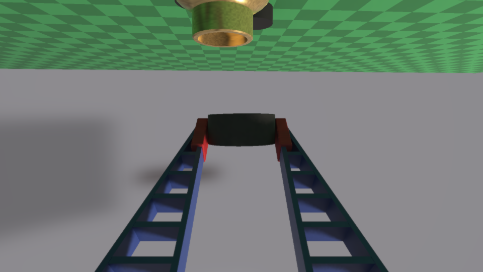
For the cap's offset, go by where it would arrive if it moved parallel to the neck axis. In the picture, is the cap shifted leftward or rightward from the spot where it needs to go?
It's shifted rightward.

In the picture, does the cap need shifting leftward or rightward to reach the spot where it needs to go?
It needs shifting leftward.

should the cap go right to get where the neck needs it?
no

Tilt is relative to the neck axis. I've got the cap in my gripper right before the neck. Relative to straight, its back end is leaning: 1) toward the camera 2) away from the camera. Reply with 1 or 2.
1
